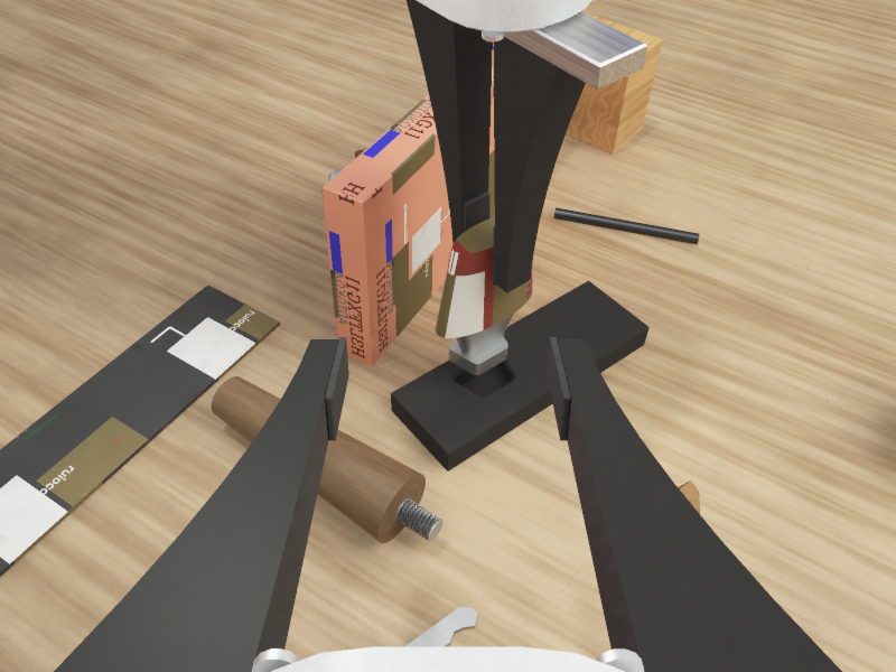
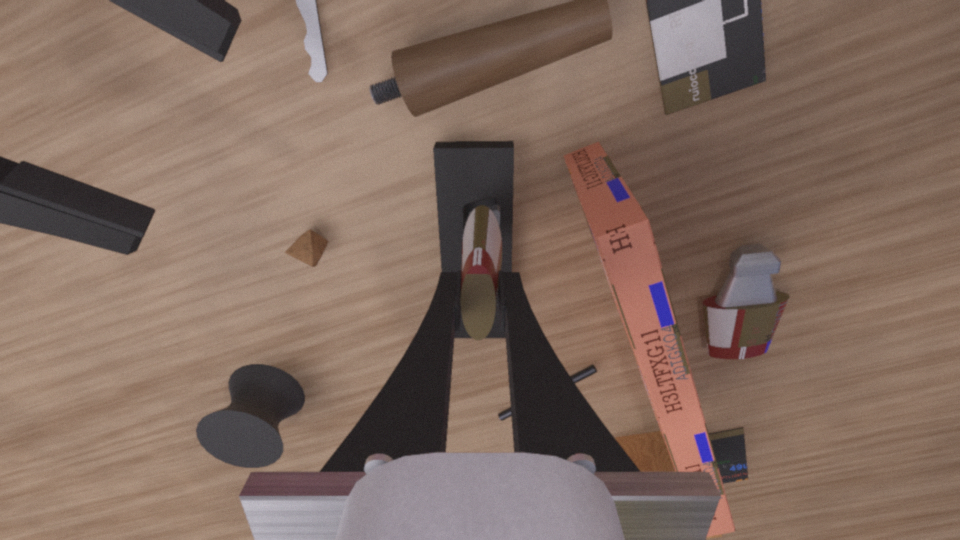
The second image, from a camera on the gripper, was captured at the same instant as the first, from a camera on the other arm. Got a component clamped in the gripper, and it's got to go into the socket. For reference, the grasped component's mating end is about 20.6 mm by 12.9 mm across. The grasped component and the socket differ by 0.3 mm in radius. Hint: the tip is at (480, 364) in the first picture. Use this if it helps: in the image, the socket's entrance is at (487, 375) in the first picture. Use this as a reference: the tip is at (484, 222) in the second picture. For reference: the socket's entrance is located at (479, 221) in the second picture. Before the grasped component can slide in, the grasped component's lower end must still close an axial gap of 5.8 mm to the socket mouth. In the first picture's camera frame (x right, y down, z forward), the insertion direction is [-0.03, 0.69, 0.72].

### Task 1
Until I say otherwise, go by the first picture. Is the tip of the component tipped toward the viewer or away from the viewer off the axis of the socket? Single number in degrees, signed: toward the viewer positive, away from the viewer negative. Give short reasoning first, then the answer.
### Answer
Tip at (480, 364)
50 mm back along its center line: (489, 260)
If it were straight, that would be at (489, 258)
The difference has a component of 1.7 px toward the viewer
At about 2.1 px/mm, that's 1.7 / 2.1 = 0.8 mm
Its rear end leans asin(0.8 / 50) = 1° that way, so its tip points away from the viewer
=> -1

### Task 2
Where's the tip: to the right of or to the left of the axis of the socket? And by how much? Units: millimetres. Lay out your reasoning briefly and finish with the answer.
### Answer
Tip at (480, 364), socket at (487, 375)
Gap along the axis ≈ 5.8 mm
Pushed straight in, it lands at (479, 374)
Its miss has a component of 8.5 px to the left
Scale that way ≈ 2.75 px/mm
Offset = 8.5 / 2.75 = 3.1 mm
=> 3.1 mm left

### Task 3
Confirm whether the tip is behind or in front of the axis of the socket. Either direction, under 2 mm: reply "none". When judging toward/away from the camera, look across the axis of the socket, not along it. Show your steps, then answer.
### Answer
The first picture: tip at (480, 364), socket at (487, 375)
The second picture: tip at (484, 222), socket at (479, 221)
Let g be the gap along the axis, d the offset away from the first picture's camera, and s the offset to the right in the first picture
s ≈ -3.1 mm
In the first picture it looks 3.9 mm out along the axis: 0.66 g + 0.76 d + 0.01 s = 3.9
In the second picture it looks 2.1 mm across the axis (right is positive): 0.77 d - 0.64 s = 2.1
Solving: g = 5.8 mm, d = 0.2 mm
=> none

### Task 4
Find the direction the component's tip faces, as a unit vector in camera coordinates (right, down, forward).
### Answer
[-0.03, 0.68, 0.74]

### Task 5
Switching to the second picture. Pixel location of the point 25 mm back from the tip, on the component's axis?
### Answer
(482, 250)

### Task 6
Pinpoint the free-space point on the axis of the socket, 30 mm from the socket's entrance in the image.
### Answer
(477, 254)

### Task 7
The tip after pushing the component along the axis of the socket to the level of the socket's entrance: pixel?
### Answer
(485, 216)
